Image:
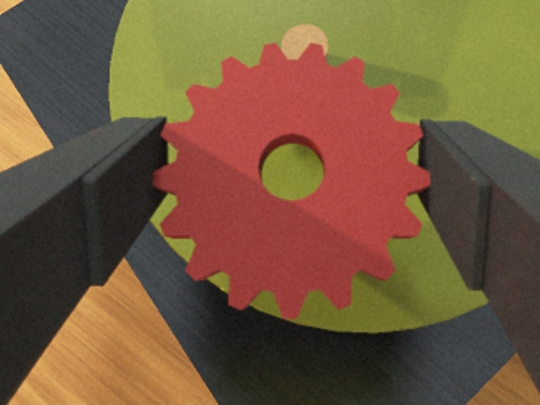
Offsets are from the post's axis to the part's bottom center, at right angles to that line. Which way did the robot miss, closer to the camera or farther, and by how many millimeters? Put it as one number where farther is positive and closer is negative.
-34.5 mm
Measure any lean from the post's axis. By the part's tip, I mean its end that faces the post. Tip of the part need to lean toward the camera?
No
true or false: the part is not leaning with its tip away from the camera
true
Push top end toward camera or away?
toward
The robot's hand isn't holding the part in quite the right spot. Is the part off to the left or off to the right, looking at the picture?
It's off to the left.
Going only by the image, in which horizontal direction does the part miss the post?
Leftward
